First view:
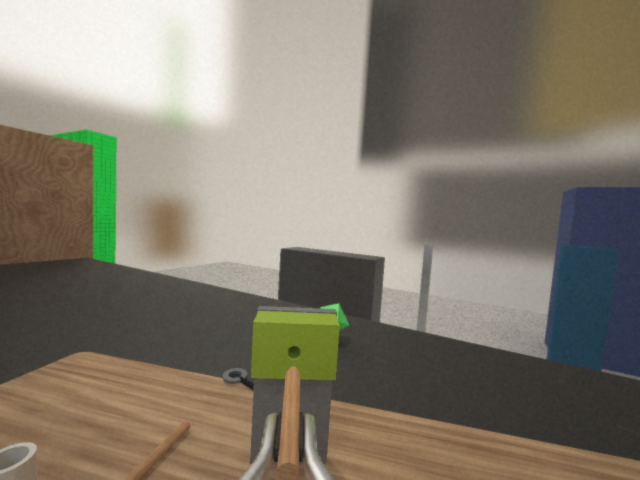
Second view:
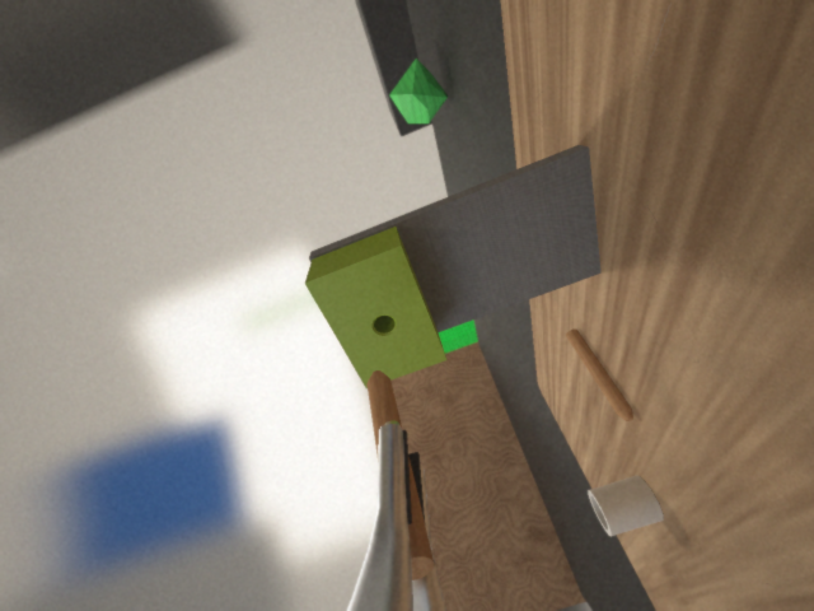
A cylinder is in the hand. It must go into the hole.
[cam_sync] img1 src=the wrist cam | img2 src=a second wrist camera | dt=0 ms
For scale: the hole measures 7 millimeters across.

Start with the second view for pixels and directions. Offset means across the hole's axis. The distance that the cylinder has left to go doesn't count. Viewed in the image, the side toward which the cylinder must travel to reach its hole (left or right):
Right
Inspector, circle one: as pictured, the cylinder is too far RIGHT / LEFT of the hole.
Left
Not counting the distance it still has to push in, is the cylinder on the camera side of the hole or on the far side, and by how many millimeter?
On the far side, 1 mm.
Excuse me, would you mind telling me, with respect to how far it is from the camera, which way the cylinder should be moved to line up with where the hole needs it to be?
Nearer the camera
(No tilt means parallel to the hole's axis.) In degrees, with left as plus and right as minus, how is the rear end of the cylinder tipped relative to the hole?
-5°
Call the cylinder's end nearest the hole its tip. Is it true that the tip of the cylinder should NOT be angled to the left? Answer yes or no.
yes
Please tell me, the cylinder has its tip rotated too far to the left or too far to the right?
Too far to the left.
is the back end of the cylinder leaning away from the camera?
no
